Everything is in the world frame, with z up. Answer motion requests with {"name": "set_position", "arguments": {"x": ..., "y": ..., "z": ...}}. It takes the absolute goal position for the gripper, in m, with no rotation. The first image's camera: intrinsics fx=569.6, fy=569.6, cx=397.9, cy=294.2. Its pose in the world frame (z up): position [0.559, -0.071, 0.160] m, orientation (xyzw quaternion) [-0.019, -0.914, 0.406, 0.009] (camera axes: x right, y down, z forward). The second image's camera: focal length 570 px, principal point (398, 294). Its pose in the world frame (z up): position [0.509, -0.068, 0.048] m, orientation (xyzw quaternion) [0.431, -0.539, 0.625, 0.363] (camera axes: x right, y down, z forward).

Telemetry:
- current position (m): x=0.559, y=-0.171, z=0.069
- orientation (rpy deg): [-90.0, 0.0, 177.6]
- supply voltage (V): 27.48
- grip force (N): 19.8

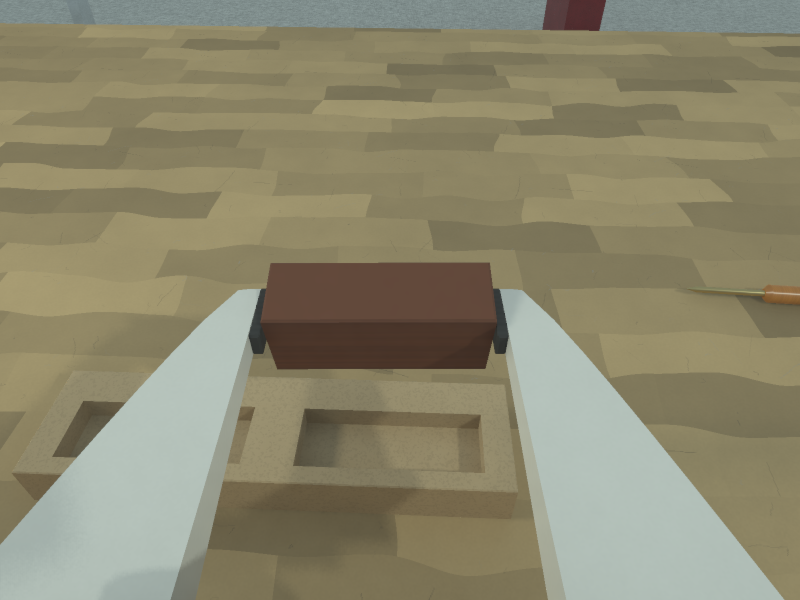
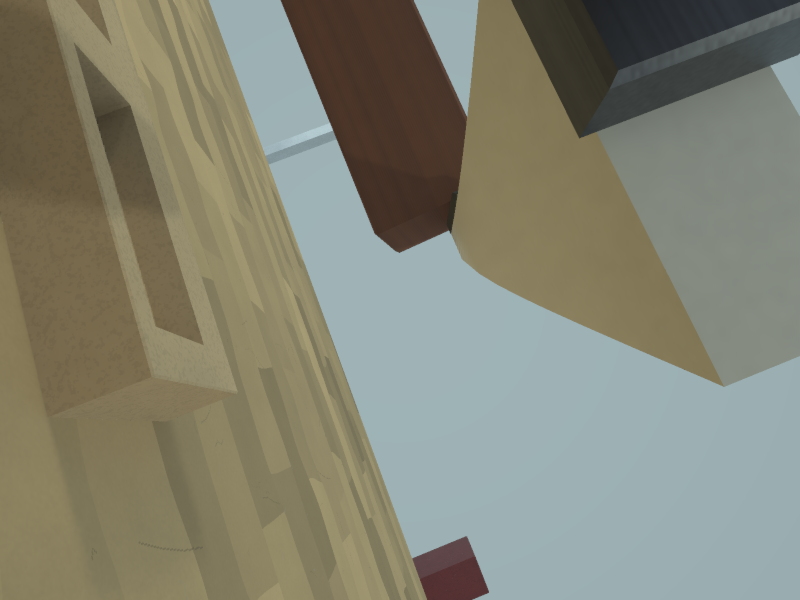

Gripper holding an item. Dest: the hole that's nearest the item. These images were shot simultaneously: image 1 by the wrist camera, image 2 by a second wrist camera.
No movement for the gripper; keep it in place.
{"name": "set_position", "arguments": {"x": 0.559, "y": -0.171, "z": 0.069}}
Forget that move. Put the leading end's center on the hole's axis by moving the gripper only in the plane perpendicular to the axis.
{"name": "set_position", "arguments": {"x": 0.557, "y": -0.167, "z": 0.069}}
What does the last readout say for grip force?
19.8 N
